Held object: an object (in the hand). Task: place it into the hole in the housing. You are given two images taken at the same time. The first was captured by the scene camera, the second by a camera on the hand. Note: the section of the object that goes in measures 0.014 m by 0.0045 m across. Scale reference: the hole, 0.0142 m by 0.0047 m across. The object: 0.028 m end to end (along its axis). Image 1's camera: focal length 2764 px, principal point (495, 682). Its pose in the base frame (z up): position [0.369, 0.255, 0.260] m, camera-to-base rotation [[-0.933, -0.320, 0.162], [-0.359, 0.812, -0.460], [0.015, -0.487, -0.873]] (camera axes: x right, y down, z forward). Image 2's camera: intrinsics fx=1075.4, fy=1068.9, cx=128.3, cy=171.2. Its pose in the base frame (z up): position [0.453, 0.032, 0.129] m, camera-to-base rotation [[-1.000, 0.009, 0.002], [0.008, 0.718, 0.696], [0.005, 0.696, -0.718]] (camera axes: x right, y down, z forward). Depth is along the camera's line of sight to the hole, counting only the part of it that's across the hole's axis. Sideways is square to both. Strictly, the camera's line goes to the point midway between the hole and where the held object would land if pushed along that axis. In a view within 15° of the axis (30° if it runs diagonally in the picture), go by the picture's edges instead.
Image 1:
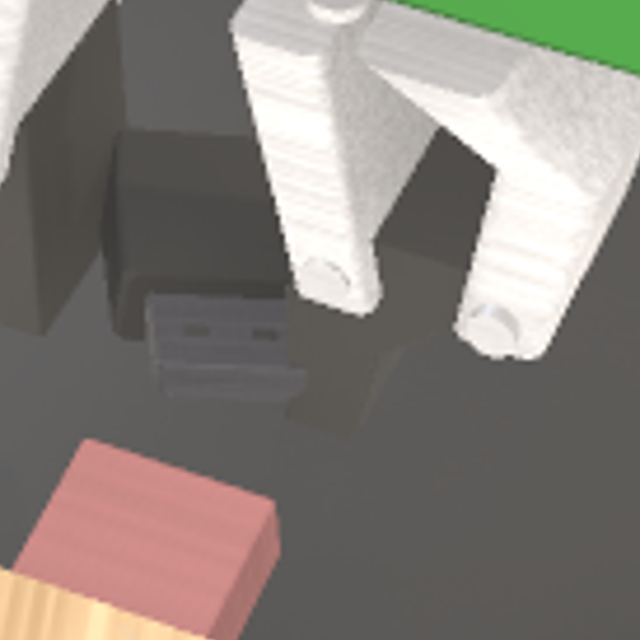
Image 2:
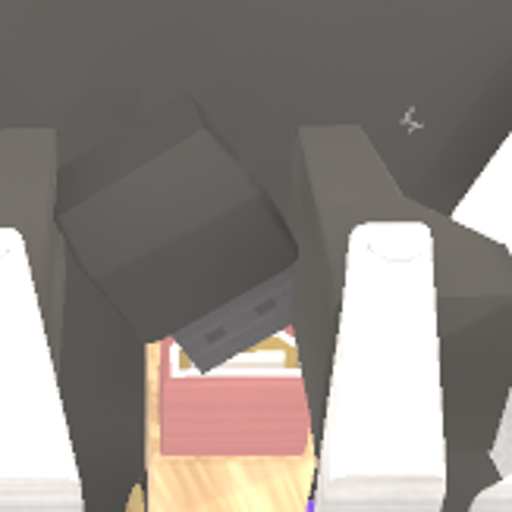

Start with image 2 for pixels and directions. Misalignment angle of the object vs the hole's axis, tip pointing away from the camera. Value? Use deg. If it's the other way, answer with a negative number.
-2
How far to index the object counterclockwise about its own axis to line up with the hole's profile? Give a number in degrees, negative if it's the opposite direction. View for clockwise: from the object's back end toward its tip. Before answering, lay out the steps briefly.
Across its tip, its midline runs from (199, 362) to (308, 301)
Matched to the hole, that would run from (197, 353) to (311, 310)
So it's rolled about 12° counterclockwise
Answer: -12
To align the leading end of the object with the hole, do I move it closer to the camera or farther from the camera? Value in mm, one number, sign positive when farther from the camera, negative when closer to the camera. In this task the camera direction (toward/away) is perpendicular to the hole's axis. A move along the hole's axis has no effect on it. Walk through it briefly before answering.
Image 2: tip at (253, 332), hole at (238, 352)
Image 1: tip at (232, 384), hole at (184, 494)
Let g be the gap along the axis, d the offset away from image 2's camera, and s the offset to the right in image 2
s ≈ 1.5 mm
In image 2 it looks 2.4 mm out along the axis: 0.6 g + 0.8 d - 0.01 s = 2.4
In image 1 it looks 10.6 mm out along the axis: 0.88 g - 0.41 d + 0.23 s = 10.6
Solving: g = 9.7 mm, d = -4.2 mm
Answer: +4.2
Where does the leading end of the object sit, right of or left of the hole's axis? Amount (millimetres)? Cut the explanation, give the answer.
Right, 1.5 mm
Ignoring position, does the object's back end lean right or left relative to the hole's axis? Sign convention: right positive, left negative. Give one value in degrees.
-31
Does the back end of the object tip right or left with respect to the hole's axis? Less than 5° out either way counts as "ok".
Left
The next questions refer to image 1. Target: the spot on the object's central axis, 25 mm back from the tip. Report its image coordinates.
(203, 190)
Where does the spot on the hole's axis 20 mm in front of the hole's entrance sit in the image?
(272, 325)
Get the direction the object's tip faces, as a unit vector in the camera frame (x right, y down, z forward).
[0.16, 0.80, -0.58]
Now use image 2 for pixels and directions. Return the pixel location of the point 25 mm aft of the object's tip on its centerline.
(139, 177)
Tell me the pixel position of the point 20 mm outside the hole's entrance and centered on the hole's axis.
(249, 241)
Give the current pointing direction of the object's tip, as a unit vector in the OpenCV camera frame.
[0.51, 0.69, 0.51]
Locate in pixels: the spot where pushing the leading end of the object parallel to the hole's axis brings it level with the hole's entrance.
(247, 382)
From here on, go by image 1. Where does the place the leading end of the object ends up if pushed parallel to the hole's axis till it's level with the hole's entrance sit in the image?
(187, 469)
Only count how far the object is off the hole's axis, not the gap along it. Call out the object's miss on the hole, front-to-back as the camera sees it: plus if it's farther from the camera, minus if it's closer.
-4.4 mm
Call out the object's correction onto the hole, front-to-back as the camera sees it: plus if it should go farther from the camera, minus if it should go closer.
+4.4 mm
